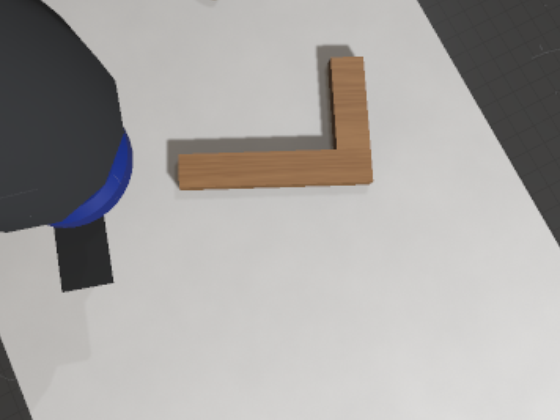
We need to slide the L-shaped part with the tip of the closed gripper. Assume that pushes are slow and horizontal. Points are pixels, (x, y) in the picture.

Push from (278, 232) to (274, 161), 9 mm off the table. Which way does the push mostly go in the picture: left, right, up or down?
up

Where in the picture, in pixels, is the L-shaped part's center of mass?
(299, 147)

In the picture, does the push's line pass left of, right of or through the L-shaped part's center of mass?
Left of it

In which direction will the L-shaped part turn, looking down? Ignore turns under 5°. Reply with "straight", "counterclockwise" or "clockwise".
clockwise
